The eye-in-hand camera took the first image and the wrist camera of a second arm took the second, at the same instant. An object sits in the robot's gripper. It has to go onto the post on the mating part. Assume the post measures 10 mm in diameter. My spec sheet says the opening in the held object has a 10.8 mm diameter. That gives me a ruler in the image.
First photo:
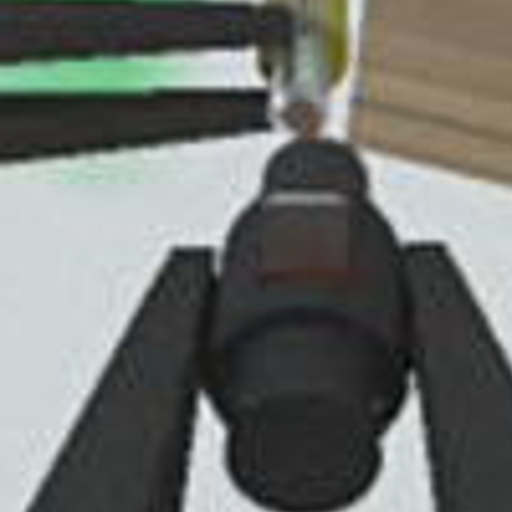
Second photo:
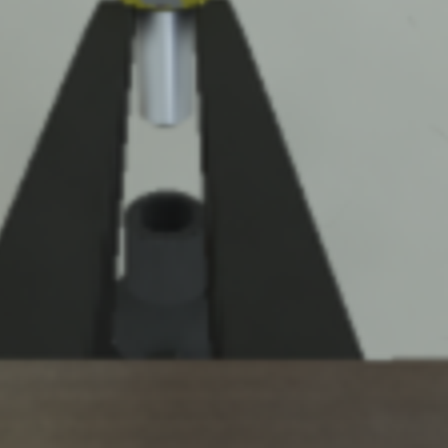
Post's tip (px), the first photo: x=299, y=116
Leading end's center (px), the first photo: x=315, y=182
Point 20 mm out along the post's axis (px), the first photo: x=296, y=175
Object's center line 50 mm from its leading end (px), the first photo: x=305, y=406
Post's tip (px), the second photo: x=165, y=117
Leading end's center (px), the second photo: x=166, y=214
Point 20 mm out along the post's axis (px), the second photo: x=167, y=214
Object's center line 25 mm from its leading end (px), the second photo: x=167, y=325
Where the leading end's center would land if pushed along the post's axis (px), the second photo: x=164, y=109
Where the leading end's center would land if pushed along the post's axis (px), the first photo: x=317, y=116
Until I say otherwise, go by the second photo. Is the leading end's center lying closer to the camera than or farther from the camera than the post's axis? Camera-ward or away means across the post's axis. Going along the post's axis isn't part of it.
Farther
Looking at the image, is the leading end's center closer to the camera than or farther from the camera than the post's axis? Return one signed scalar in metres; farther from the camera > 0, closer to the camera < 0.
0.0028
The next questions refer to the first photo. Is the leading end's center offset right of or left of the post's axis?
Right
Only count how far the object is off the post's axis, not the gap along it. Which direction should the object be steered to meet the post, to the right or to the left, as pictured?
It should be steered to the left.
